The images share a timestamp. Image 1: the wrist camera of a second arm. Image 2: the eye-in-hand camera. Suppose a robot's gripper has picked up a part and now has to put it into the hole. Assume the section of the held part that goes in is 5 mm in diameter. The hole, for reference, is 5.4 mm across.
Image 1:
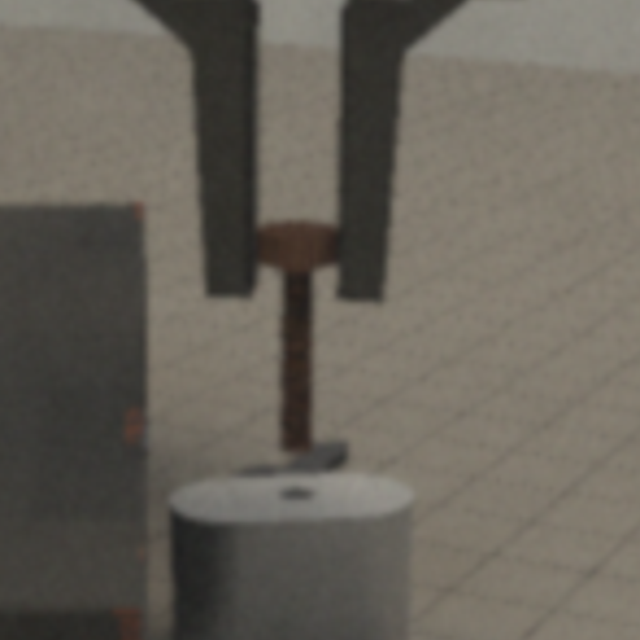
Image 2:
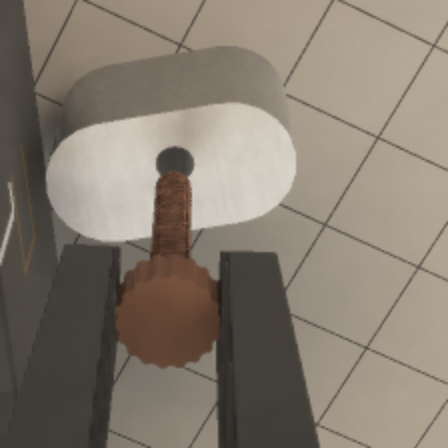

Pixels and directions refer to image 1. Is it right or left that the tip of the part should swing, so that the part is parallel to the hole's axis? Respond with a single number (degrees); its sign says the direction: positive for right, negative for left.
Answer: 0
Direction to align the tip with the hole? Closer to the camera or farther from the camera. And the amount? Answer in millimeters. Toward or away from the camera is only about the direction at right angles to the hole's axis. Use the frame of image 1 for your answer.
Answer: 0 mm
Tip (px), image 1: (296, 449)
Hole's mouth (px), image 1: (296, 493)
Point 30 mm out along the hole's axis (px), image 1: (298, 289)
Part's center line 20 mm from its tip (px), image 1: (297, 312)
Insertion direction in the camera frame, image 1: [-0.02, 0.97, 0.26]
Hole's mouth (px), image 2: (175, 164)
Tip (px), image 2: (173, 186)
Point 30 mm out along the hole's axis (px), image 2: (170, 280)
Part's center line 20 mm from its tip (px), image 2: (170, 265)
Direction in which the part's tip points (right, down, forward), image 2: [0.02, -0.34, 0.94]
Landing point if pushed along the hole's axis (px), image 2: (174, 164)
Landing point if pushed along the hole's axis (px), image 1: (296, 493)
